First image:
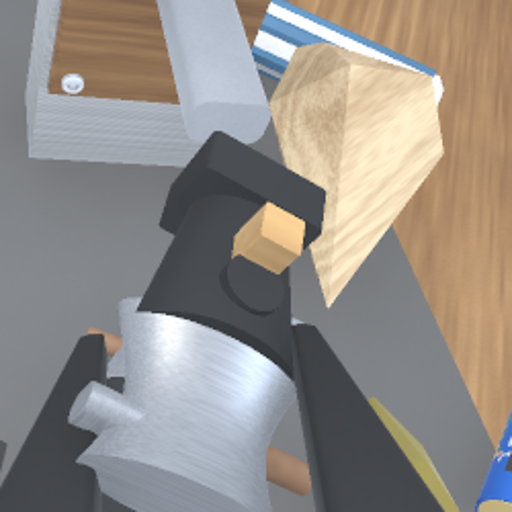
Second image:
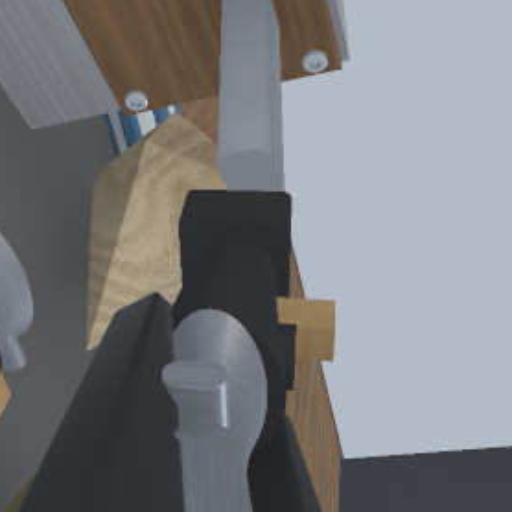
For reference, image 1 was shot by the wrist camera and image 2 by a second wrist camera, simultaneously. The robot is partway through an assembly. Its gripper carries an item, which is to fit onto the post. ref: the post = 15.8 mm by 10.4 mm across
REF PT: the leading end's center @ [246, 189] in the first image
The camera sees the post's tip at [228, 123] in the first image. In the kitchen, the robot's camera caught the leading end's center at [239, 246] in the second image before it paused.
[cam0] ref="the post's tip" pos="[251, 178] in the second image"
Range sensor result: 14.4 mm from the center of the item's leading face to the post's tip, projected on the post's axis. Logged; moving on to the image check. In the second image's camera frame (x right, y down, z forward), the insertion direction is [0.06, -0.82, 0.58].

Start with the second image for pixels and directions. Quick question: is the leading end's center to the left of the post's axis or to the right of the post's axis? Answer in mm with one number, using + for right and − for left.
-2.2
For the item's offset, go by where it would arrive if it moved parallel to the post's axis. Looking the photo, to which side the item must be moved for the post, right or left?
Right
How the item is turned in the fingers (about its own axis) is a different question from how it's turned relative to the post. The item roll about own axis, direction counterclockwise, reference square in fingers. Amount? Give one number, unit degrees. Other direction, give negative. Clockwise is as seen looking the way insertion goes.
-31
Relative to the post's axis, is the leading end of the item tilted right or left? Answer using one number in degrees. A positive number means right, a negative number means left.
5
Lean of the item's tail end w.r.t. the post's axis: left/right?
left
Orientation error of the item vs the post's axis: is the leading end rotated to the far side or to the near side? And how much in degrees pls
21° to the far side
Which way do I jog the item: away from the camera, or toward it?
toward
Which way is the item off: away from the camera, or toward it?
away
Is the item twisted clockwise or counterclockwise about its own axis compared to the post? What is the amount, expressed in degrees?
14° clockwise
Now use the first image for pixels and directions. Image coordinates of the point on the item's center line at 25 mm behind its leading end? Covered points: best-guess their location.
[224, 293]
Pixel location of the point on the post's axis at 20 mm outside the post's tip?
[250, 203]
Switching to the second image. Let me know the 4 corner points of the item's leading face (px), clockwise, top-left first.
[186, 188], [292, 191], [289, 301], [192, 296]
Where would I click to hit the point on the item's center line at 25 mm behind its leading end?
[224, 333]
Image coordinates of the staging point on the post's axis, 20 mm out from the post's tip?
[251, 266]
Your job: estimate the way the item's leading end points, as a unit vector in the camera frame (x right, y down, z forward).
[0.16, -0.55, 0.82]
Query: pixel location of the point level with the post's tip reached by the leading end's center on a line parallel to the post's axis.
[240, 185]
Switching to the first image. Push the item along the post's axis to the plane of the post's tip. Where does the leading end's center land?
[231, 133]
